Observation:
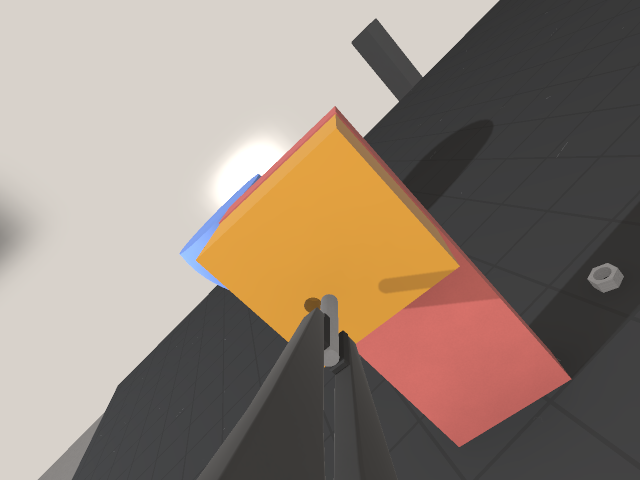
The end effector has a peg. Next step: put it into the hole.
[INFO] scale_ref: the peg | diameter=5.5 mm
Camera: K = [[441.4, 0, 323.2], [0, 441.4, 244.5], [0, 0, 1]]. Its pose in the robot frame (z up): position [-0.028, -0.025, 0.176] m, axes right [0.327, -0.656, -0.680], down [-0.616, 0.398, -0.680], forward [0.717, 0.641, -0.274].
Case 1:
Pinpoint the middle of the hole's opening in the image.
(313, 305)
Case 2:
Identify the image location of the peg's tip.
(329, 301)
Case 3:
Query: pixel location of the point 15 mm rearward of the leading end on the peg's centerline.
(329, 327)
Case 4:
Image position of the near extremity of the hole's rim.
(313, 297)
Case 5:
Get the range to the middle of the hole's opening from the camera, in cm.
15.2 cm
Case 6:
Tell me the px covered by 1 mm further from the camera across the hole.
2.5
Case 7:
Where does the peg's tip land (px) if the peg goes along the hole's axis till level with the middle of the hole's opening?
(329, 293)
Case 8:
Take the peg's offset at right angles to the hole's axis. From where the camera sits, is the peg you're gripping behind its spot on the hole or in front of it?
In front
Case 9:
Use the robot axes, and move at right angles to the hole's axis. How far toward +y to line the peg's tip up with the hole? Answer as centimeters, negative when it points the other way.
0.66
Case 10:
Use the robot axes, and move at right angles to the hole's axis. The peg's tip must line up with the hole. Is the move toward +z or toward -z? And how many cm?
+z, 0.03 cm
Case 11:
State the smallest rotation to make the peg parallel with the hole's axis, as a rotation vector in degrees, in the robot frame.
[0, 0, 0]
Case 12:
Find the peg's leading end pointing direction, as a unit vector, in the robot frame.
[0.90, 0.43, 0.00]
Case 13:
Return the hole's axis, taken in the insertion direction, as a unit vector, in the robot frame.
[0.91, 0.42, 0.00]
